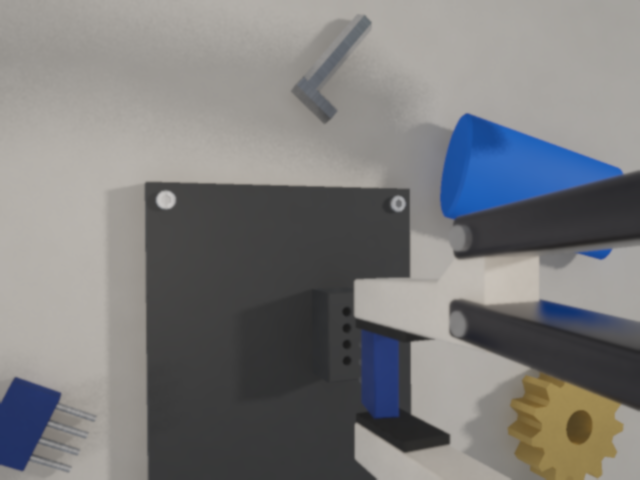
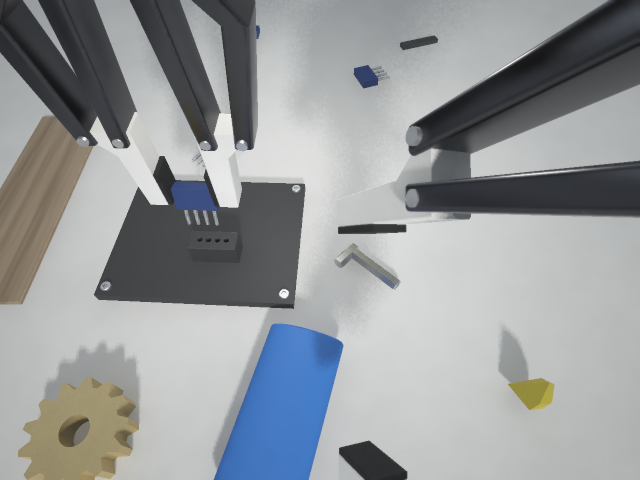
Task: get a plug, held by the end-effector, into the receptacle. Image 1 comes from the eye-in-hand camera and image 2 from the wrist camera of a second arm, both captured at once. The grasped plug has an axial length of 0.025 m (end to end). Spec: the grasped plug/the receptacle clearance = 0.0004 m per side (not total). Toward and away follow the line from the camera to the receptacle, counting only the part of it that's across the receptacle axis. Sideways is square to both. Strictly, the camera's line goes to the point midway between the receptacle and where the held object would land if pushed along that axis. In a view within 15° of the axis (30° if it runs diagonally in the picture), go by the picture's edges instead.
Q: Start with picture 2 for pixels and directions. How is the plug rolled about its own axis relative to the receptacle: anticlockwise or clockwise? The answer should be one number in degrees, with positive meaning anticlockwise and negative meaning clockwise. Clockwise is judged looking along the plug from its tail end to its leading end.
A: 0
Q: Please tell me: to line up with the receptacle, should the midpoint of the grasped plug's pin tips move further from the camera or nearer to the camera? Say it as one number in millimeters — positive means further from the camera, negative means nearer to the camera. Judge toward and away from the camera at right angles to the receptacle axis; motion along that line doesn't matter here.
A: -2.3
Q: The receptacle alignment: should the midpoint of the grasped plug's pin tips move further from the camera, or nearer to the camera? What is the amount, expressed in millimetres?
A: 2.3 mm nearer
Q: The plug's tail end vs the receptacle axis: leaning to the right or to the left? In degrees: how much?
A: 6° right
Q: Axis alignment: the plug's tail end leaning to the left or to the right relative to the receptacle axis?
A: Right
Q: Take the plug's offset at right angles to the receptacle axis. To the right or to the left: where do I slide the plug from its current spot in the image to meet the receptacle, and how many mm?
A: To the right, 1.6 mm
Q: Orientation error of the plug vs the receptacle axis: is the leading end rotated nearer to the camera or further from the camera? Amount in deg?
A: 11° nearer
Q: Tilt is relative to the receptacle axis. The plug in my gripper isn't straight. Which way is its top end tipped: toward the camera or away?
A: Away from the camera.
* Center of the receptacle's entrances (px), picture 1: [347, 336]
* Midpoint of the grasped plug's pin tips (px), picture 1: [362, 353]
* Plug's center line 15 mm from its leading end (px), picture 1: [375, 365]
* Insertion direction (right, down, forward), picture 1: [-0.37, 0.00, 0.93]
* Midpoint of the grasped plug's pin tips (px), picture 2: [203, 223]
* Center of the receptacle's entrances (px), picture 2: [212, 239]
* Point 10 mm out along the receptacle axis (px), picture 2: [208, 229]
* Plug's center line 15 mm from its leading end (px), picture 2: [197, 201]
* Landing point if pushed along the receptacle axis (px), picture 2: [209, 237]
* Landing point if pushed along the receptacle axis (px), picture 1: [343, 344]
